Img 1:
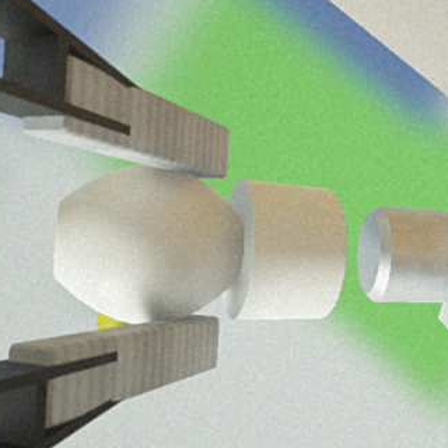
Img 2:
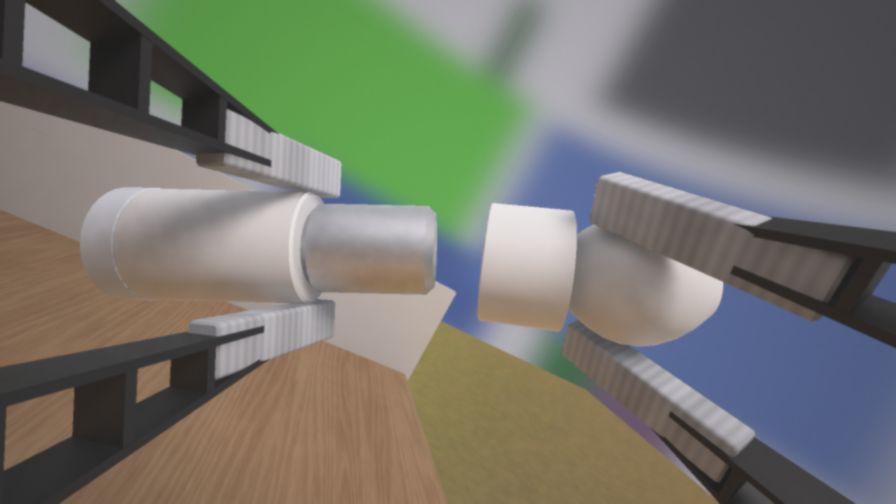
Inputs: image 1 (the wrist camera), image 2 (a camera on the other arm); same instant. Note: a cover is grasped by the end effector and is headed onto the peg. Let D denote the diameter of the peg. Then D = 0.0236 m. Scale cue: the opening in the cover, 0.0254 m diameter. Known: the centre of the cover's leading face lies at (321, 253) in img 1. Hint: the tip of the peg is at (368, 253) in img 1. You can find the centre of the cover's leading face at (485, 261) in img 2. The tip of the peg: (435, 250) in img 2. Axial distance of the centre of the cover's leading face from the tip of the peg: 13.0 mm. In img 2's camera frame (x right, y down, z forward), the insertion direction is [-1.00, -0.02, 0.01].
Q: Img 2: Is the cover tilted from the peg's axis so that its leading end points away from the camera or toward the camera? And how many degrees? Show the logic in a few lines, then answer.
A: Leading end at (485, 261)
50 mm back along its center line: (700, 287)
If it were straight, that would be at (685, 266)
The difference has a component of 18.8 px toward the camera
At about 2.63 px/mm, that's 18.8 / 2.63 = 7.1 mm
Its rear end leans asin(7.1 / 50) = 8° that way, so its leading end points away from the camera
So: 8° away
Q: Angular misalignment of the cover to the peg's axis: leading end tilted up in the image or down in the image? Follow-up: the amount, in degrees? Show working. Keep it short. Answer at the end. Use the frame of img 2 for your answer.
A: Leading end at (485, 261)
50 mm back along its center line: (700, 287)
If it were straight, that would be at (685, 266)
The difference has a component of 19.2 px down in the image
At about 4.15 px/mm, that's 19.2 / 4.15 = 4.6 mm
Its rear end leans asin(4.6 / 50) = 5° that way, so its leading end points up in the image
So: 5° up
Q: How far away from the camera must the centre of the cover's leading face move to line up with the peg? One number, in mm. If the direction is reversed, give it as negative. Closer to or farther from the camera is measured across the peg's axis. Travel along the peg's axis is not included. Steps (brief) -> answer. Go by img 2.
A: Img 2: leading end at (485, 261), peg at (435, 250)
Img 1: leading end at (321, 253), peg at (368, 253)
Let g be the gap along the axis, d the offset away from img 2's camera, and s the offset downward in img 2
s ≈ 2.6 mm
In img 2 it looks 12.7 mm out along the axis: 1.0 g + 0.05 d = 12.7
In img 1 it looks 0.5 mm across the axis (down is positive): -0.49 d - 0.87 s = 0.5
Solving: g = 13.0 mm, d = -5.6 mm
So: 5.6
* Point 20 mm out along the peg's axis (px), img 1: (286, 249)
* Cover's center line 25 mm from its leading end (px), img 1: (206, 247)
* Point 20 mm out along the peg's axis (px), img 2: (510, 252)
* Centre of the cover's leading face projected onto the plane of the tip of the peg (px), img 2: (433, 260)
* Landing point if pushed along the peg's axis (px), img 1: (375, 255)
